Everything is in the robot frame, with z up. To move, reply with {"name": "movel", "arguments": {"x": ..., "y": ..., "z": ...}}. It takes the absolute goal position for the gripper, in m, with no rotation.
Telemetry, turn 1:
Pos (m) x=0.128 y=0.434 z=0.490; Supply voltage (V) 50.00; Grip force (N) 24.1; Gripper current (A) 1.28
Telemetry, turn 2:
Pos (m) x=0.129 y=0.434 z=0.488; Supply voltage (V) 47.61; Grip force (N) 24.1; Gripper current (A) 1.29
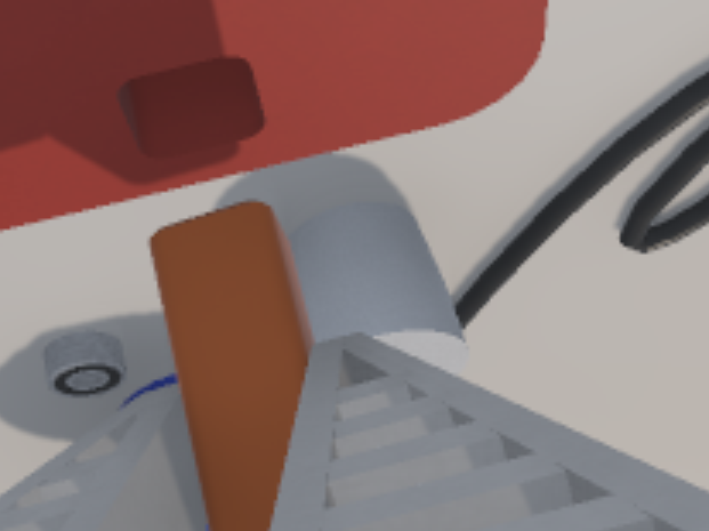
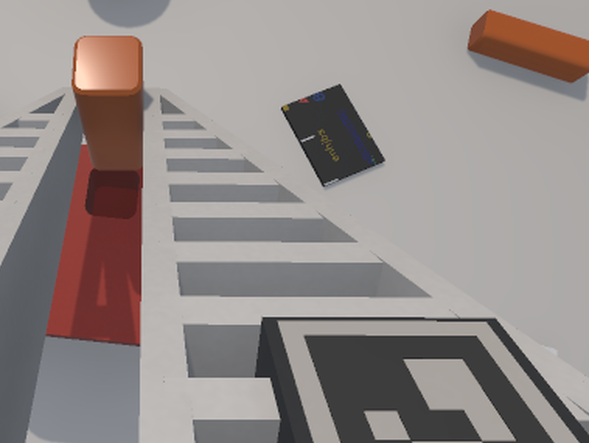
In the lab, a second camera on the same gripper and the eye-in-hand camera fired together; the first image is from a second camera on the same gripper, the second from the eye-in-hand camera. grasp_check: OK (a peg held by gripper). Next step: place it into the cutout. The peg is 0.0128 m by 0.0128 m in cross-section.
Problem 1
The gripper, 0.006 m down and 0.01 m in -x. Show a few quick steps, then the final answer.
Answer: Now at x=0.129 y=0.434 z=0.488
Move by x=-0.010 y=0.000 z=-0.006
x: 0.129 - 0.010 = 0.119
y: 0.434 + 0.000 = 0.434
z: 0.488 - 0.006 = 0.482
Final answer: {"name": "movel", "arguments": {"x": 0.119, "y": 0.434, "z": 0.482}}
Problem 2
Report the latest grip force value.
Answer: 24.1 N
